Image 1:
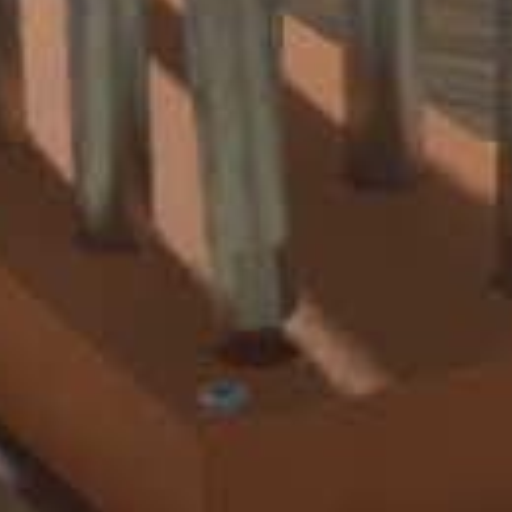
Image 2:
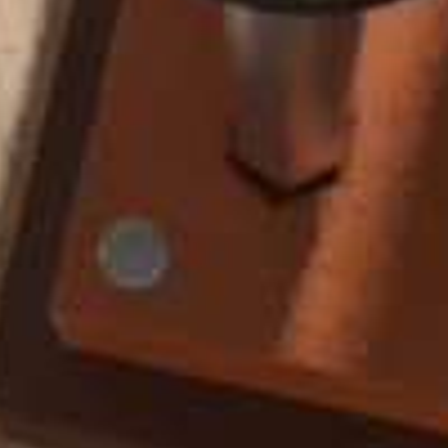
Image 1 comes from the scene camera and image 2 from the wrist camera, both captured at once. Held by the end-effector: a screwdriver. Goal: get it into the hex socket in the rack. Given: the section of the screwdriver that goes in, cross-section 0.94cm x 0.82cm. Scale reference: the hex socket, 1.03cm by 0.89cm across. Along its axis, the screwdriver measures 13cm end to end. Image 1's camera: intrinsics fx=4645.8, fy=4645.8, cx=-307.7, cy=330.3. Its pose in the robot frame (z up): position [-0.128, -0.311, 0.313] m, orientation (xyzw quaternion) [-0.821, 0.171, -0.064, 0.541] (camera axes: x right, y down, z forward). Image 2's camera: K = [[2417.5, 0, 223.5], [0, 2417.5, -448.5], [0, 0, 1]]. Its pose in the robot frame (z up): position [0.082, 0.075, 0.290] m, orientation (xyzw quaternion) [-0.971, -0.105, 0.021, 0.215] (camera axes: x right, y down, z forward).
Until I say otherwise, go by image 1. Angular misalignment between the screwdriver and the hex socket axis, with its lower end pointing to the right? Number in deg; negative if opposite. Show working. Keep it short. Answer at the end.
Lower end at (256, 319)
30 mm back along its center line: (231, 62)
If it were straight, that would be at (247, 66)
The difference has a component of 15.8 px to the left
At about 9.3 px/mm, that's 15.8 / 9.3 = 1.7 mm
Its top leans asin(1.7 / 30) = 3° that way, so its lower end points to the right
Answer: 3
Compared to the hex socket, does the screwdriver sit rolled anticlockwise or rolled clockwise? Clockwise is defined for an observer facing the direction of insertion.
Anticlockwise
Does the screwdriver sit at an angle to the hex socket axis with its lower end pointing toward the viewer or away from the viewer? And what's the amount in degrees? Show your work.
Lower end at (256, 319)
30 mm back along its center line: (231, 62)
If it were straight, that would be at (247, 66)
The difference has a component of 5.2 px away from the viewer
At about 3.34 px/mm, that's 5.2 / 3.34 = 1.6 mm
Its top leans asin(1.6 / 30) = 3° that way, so its lower end points toward the viewer
Answer: 3° toward
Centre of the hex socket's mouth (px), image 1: (257, 347)
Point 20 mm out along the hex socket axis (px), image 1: (251, 181)
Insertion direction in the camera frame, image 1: [0.08, 0.91, 0.41]
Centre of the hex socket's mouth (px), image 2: (287, 139)
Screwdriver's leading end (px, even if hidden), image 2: (289, 130)
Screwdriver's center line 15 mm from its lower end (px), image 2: (292, 72)
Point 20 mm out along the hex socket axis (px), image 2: (295, 83)
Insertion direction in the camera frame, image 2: [0.00, 0.42, 0.91]
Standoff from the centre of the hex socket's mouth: 3.4 mm
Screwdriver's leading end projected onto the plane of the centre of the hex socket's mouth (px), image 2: (288, 139)
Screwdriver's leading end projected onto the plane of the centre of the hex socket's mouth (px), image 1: (257, 347)
